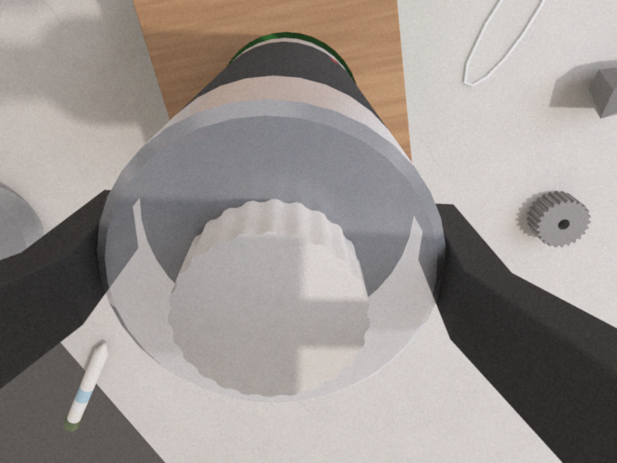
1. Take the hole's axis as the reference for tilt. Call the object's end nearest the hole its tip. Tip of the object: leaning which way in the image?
Left
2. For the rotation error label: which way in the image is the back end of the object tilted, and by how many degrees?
Right, 2°
